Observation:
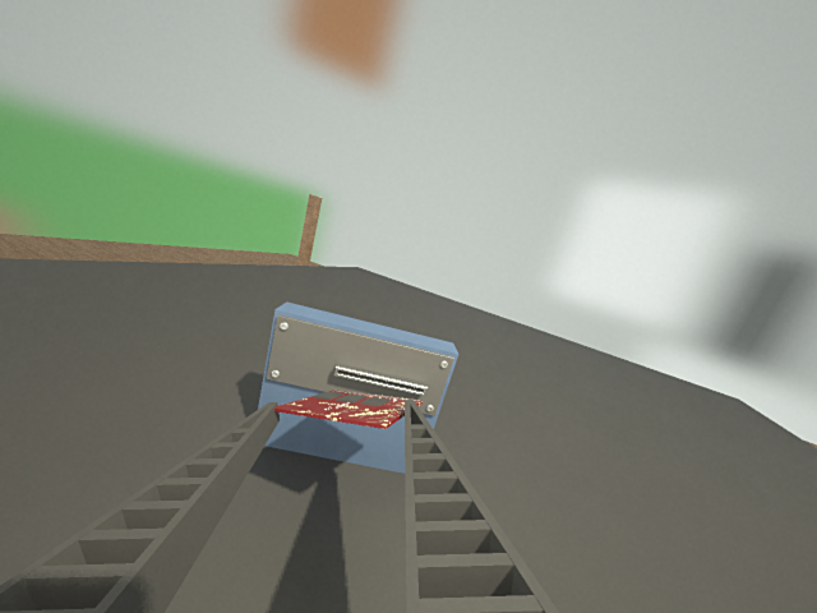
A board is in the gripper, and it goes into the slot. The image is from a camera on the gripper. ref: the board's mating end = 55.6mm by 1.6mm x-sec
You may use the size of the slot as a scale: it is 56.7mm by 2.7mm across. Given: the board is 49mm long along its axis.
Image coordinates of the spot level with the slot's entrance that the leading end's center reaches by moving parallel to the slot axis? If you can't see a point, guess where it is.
(378, 379)

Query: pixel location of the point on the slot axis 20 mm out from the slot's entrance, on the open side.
(379, 399)

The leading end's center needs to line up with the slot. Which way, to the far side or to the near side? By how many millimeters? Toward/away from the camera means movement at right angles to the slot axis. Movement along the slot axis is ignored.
2 mm to the far side

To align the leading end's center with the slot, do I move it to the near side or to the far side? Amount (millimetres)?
2 mm to the far side

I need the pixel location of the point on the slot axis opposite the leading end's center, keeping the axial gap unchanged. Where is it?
(379, 399)

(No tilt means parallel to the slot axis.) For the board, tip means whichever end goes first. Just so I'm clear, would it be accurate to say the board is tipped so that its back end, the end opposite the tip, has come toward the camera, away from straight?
Yes

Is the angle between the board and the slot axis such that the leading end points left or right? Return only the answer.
Right

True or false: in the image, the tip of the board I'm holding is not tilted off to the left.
True

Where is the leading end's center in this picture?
(375, 396)

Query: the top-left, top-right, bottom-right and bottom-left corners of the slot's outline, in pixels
(337, 370), (424, 389), (423, 393), (337, 373)

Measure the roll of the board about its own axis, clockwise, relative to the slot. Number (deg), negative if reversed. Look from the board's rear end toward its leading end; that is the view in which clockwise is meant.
-16

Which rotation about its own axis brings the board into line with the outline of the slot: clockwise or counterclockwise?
Clockwise

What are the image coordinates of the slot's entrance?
(381, 382)

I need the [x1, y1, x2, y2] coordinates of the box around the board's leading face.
[335, 389, 421, 403]
